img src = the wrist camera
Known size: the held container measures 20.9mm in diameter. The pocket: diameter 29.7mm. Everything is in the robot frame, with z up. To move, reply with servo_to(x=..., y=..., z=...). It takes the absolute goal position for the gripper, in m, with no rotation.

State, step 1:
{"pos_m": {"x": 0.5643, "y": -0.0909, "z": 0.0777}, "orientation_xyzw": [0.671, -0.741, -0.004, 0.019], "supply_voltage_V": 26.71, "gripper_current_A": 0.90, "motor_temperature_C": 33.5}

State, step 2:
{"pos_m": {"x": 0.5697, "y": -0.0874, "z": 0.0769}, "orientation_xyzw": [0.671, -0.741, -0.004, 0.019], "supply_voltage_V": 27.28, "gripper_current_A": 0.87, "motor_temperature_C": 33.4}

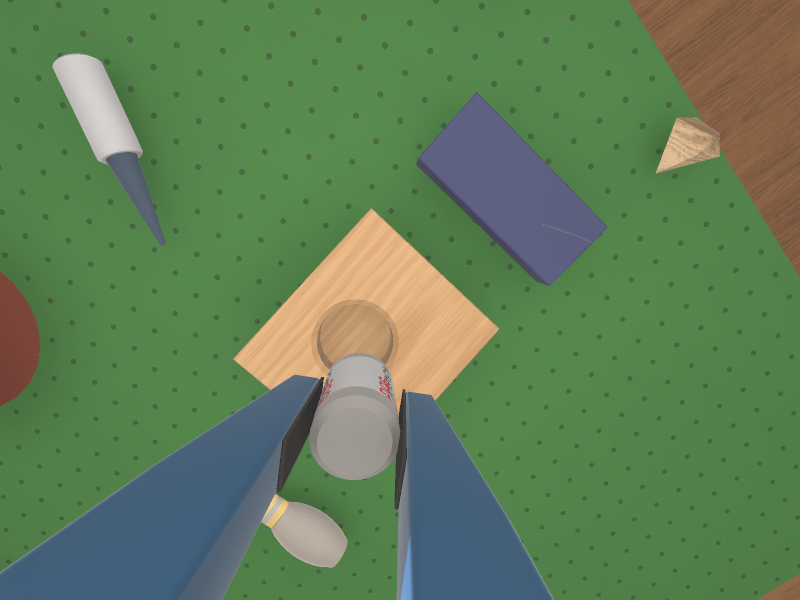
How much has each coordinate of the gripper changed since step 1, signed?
{"x": 0.0054, "y": 0.0035, "z": -0.0008}
